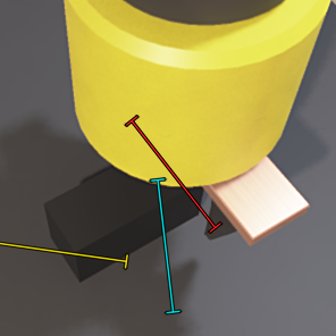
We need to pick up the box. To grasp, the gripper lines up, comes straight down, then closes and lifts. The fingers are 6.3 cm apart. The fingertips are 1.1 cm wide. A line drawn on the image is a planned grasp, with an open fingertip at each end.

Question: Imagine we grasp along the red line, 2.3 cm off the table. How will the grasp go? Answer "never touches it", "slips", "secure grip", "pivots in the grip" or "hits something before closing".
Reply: secure grip
